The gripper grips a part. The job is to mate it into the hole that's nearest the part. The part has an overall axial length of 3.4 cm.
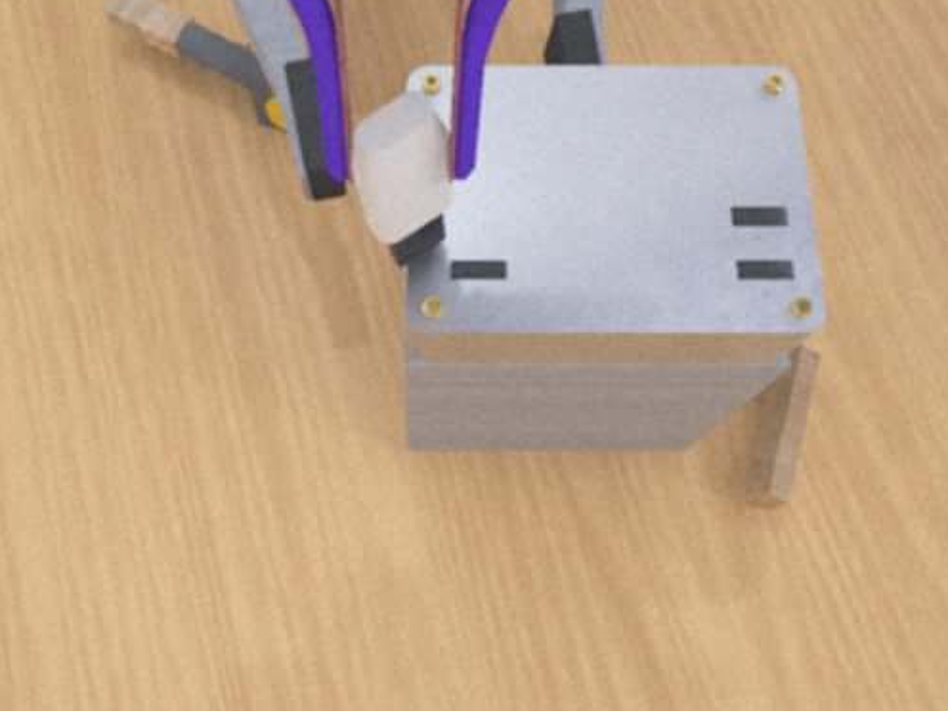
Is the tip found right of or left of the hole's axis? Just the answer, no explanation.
Left

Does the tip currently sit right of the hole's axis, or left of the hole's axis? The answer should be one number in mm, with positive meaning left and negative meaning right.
13.5

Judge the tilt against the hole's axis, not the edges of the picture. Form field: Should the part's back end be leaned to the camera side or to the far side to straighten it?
The back end should be leaned 4° to the far side.

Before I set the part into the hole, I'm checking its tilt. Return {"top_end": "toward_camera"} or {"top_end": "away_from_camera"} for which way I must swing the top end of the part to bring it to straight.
{"top_end": "away_from_camera"}

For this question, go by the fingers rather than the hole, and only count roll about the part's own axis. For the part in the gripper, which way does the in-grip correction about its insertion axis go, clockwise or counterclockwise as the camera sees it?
clockwise

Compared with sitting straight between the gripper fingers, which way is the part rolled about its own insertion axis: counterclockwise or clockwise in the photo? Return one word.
counterclockwise

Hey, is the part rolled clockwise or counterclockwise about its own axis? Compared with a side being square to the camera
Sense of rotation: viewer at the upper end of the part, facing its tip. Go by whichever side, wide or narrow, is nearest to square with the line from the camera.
Counterclockwise

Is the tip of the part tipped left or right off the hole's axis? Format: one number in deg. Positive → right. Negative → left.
7

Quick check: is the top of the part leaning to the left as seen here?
Yes.

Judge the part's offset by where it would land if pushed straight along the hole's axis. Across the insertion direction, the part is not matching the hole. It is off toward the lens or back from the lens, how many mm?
Back from the lens, 3.7 mm.

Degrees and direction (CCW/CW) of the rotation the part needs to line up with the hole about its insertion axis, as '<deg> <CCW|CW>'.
31 CW

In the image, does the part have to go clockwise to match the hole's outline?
Yes.
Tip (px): (418, 246)
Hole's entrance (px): (478, 270)
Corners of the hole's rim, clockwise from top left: (449, 260), (506, 260), (507, 280), (450, 280)
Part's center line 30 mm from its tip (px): (397, 140)
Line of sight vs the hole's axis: 35°
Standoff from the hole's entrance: 1.0 mm
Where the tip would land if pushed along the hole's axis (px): (418, 249)
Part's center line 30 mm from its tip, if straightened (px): (420, 130)
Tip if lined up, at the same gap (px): (479, 267)
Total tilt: 8°
